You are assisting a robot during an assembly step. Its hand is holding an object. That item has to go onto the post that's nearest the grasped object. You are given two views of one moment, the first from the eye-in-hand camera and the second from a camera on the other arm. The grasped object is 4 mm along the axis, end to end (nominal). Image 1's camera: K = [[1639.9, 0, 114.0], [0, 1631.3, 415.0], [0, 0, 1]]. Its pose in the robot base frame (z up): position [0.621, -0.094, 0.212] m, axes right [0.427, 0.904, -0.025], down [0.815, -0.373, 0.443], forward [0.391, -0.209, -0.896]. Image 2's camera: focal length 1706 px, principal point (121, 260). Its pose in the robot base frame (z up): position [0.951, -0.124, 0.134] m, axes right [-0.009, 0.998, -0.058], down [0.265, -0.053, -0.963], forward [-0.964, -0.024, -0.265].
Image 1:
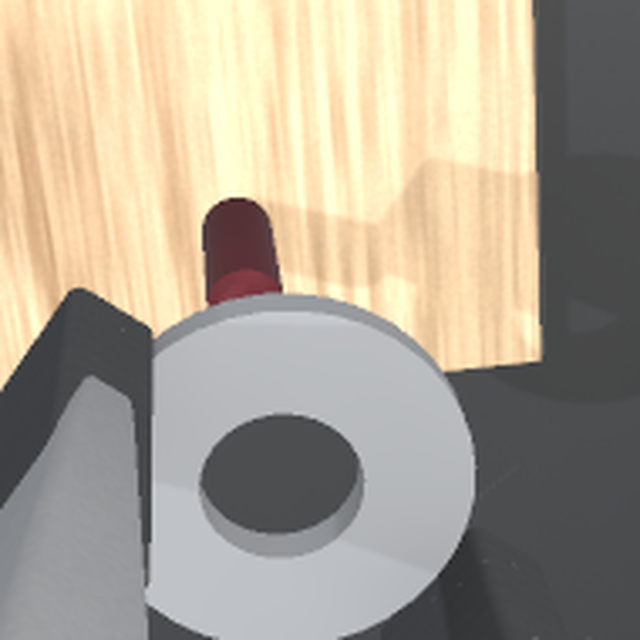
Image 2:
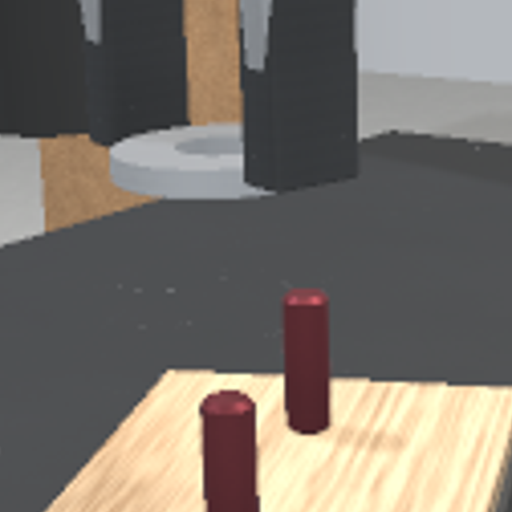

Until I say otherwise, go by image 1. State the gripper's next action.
It's lined up and straight, so slide it straight on.
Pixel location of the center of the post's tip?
(246, 310)
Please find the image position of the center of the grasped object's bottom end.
(278, 465)
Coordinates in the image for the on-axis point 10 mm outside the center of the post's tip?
(251, 345)
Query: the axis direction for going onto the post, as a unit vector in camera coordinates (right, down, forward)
[0.02, -0.44, 0.90]
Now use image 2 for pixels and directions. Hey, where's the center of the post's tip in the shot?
(227, 397)
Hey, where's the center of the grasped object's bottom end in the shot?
(223, 173)
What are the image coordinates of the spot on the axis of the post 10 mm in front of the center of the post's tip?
(224, 338)
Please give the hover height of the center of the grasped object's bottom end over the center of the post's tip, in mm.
37 mm
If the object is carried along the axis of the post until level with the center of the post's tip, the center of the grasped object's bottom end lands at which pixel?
(233, 398)
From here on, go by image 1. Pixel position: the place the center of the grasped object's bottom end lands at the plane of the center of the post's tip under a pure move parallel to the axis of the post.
(257, 312)
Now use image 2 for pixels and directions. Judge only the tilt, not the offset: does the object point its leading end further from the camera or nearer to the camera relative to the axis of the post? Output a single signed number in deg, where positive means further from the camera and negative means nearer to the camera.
-0.2
